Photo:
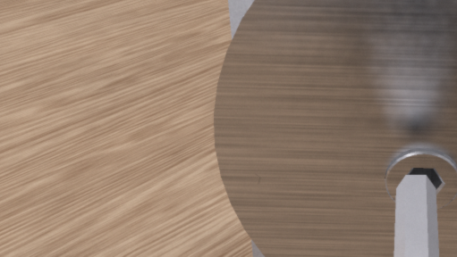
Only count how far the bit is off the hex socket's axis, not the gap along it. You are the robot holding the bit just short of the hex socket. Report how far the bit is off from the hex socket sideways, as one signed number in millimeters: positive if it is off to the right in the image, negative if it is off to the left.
-1.6 mm

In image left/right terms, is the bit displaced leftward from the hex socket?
Yes

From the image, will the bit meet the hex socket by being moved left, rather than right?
No

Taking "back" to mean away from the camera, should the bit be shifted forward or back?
back

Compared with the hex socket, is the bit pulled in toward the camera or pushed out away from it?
Pulled in
